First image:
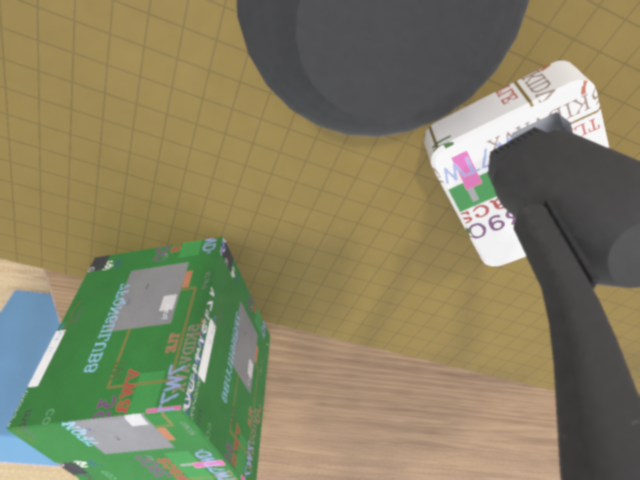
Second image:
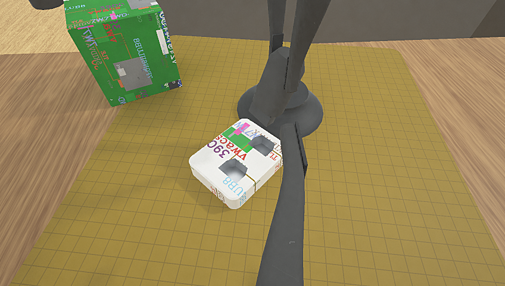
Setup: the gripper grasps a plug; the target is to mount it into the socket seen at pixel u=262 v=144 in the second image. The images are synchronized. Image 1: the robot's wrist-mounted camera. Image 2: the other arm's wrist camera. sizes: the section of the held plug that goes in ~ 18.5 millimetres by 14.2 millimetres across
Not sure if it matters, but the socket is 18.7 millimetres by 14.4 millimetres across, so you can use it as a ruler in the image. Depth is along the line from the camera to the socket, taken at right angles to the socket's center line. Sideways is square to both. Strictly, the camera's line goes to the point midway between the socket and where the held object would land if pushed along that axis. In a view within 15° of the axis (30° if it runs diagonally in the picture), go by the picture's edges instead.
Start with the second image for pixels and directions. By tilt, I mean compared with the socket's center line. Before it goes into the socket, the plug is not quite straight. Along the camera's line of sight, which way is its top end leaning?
Away from the camera

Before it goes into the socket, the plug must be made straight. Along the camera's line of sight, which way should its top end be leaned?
Toward the camera

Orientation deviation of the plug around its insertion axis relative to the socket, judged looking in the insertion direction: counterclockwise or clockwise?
clockwise

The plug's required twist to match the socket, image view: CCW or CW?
CCW

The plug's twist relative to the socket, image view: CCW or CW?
CW

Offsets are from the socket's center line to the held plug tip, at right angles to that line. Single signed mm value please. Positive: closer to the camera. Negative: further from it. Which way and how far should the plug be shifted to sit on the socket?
14

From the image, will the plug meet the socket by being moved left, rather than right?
No

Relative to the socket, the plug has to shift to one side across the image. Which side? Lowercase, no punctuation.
right

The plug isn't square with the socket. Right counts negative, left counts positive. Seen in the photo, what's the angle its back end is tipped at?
-16°

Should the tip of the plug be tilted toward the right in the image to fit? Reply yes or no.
yes
